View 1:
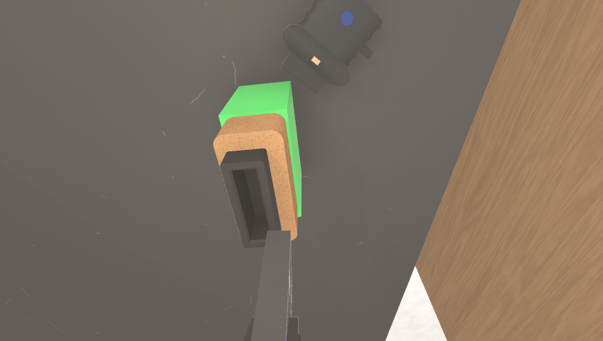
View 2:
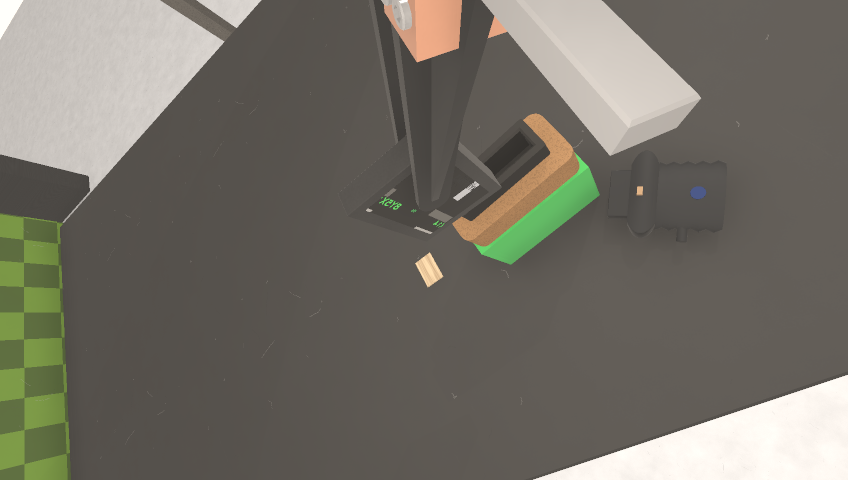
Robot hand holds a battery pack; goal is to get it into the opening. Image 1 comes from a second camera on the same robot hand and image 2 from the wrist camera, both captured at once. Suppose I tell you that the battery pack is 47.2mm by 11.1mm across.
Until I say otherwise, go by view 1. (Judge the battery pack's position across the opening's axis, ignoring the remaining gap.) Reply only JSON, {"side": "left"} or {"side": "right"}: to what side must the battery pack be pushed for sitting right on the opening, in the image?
{"side": "left"}

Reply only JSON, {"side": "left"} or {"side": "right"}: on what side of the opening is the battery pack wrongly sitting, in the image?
{"side": "right"}

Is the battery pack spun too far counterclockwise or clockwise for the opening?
Clockwise

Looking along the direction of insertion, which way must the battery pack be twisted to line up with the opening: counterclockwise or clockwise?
counterclockwise

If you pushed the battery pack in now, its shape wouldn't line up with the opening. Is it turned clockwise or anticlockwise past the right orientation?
It's turned clockwise past it.

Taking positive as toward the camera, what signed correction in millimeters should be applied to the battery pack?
+19 mm

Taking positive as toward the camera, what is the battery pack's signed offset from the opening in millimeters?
-19 mm

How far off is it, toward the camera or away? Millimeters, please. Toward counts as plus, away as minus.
-19 mm
